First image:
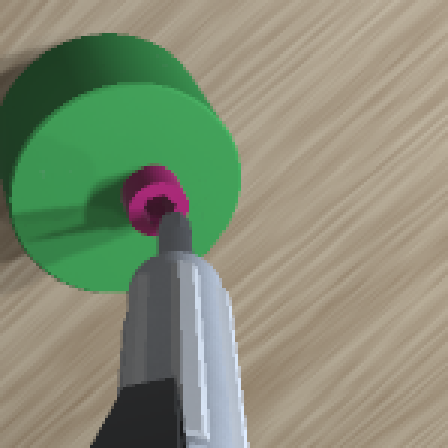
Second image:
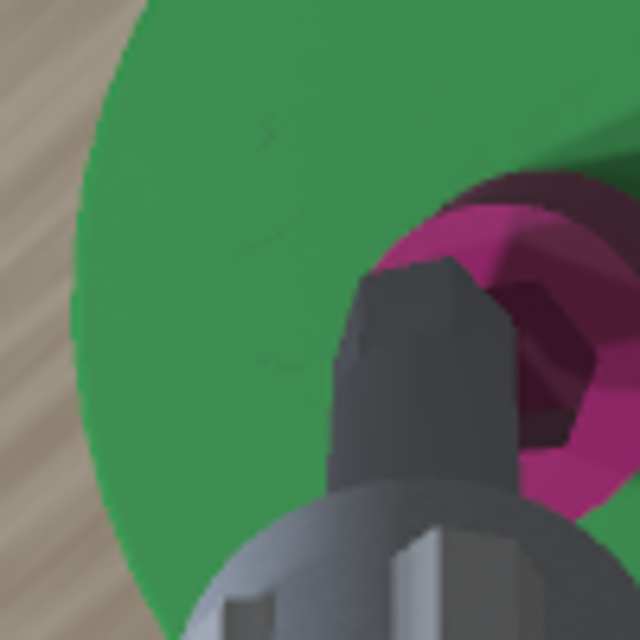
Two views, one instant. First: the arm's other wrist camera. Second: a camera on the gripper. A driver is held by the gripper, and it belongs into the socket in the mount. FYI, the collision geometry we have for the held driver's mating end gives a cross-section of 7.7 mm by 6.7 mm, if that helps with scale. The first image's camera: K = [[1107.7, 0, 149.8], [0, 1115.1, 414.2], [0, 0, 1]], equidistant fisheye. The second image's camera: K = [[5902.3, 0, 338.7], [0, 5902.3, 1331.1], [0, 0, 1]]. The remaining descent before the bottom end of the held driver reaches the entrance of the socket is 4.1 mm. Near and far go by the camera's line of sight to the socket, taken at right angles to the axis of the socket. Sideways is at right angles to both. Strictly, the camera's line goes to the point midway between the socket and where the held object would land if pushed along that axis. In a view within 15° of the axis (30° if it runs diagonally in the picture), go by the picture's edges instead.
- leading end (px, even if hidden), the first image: (174, 225)
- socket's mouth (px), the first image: (159, 209)
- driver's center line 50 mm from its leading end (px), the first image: (176, 321)
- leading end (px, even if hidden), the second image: (423, 334)
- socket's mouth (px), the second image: (505, 369)
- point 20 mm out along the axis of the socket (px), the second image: (397, 468)
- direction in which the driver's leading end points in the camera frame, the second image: [0.01, -0.51, 0.86]
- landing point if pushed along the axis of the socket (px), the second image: (445, 316)
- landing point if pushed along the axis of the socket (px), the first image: (170, 216)
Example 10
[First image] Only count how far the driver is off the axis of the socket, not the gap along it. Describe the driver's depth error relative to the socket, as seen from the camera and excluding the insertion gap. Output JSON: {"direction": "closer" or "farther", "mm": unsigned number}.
{"direction": "farther", "mm": 3}
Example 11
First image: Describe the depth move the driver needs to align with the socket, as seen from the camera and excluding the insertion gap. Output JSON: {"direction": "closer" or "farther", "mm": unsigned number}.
{"direction": "closer", "mm": 3}
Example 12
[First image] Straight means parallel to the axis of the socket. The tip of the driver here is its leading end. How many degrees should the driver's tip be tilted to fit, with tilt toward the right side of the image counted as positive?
-8°
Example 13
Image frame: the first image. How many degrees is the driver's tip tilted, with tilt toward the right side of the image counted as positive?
8°
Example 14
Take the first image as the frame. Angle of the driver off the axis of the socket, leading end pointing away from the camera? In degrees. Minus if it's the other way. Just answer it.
+14
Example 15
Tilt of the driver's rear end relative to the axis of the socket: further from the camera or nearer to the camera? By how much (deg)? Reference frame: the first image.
nearer, 14°
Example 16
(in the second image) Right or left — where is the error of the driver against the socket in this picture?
Left
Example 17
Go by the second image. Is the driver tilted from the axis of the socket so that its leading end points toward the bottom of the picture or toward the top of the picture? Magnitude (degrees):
up, 10°
